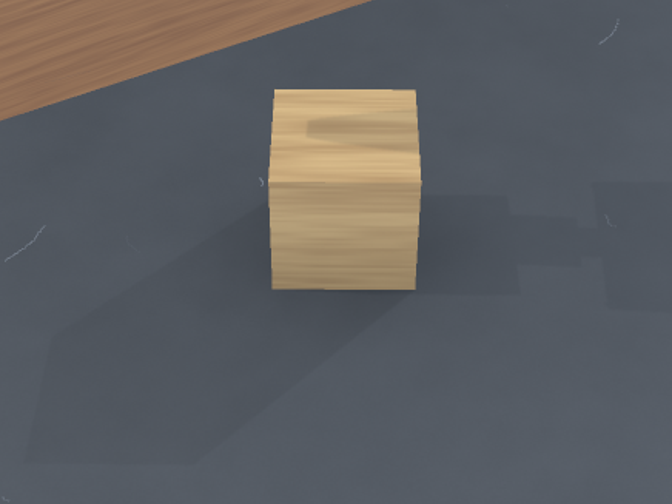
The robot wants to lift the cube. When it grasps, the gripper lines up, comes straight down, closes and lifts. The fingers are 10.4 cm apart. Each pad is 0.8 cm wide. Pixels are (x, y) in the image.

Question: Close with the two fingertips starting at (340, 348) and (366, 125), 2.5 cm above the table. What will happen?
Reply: It's held firmly, and lifts cleanly.
